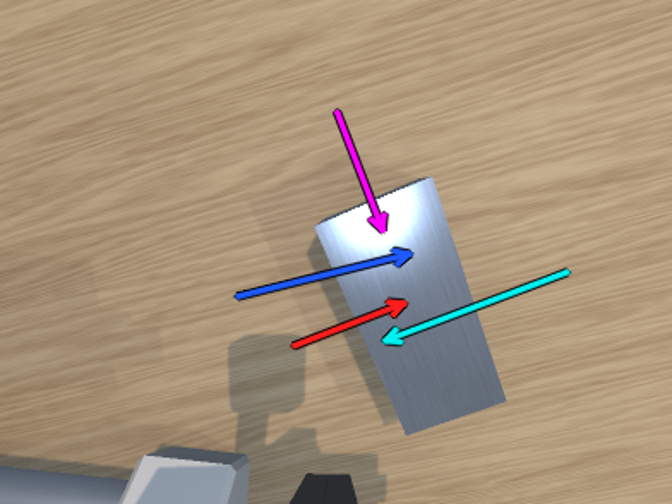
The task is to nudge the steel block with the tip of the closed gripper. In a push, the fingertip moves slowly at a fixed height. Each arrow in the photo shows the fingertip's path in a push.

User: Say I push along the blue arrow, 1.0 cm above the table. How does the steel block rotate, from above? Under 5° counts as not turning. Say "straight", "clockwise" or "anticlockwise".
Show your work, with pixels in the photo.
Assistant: The push goes from (237, 296) to (409, 254).
In the photo, it goes mostly right.
The center of mass is at (412, 307). Projected to the push's height, it's at (410, 303).
The push's line passes above the center of mass.
Pushing right, above the center of mass, turns it clockwise.
Answer: clockwise
